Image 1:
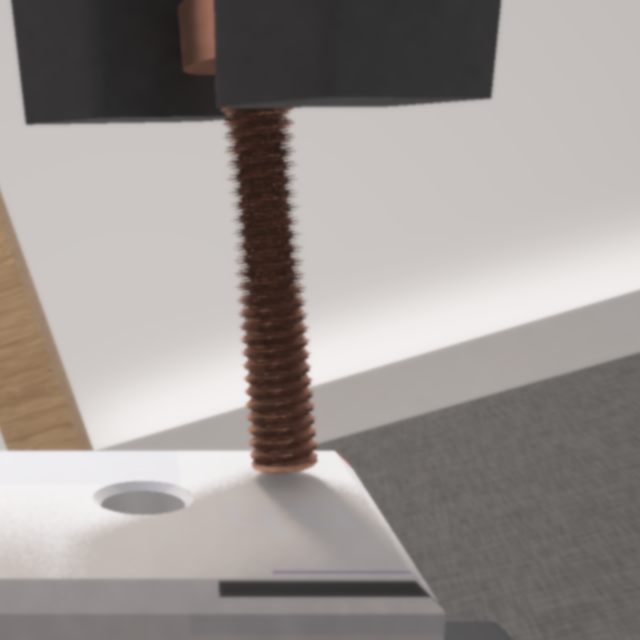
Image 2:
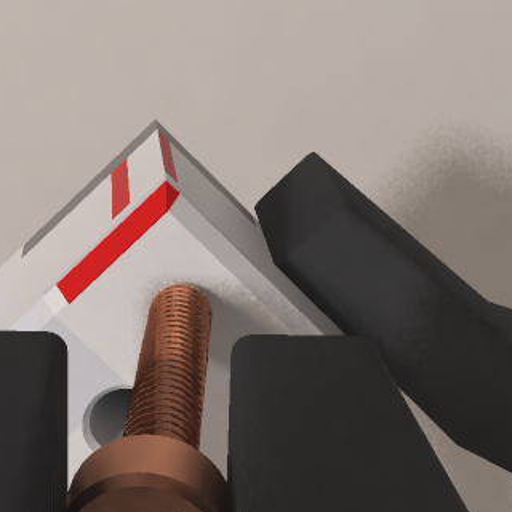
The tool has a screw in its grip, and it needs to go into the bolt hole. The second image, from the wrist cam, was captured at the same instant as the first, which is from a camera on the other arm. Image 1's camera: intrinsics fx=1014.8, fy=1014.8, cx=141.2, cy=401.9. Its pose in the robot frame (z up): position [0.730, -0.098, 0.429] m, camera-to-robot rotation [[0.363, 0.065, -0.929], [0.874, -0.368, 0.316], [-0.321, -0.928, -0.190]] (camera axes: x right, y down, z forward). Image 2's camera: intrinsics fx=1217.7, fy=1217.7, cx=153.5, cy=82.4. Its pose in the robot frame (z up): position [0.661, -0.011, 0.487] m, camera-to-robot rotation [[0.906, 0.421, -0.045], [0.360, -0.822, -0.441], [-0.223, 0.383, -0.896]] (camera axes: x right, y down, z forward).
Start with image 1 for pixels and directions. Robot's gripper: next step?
Tilt the screw's back end 6.0 deg right and 3.9 deg closer to the camera, pivoting on its tip. Shift the screw 9.9 mm left and 4.9 mm closer to the camera. Then slide it straight in.
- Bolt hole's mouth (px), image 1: [143, 496]
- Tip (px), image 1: [284, 465]
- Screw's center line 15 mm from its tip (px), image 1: [268, 256]
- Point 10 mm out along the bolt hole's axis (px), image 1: [143, 353]
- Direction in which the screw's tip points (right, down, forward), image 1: [0.10, 0.98, 0.17]
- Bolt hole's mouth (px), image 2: [125, 424]
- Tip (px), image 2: [180, 311]
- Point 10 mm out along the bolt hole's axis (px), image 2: [127, 490]
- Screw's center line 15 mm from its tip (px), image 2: [167, 401]
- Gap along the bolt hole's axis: 0.9 mm
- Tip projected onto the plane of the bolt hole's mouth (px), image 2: [180, 307]
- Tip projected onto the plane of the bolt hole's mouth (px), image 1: [284, 477]
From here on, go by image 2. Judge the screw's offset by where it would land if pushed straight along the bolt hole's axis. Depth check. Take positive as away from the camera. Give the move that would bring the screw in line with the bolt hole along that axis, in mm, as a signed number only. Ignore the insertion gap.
+9.7
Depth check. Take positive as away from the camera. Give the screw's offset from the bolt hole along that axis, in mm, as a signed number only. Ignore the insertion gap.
-9.7
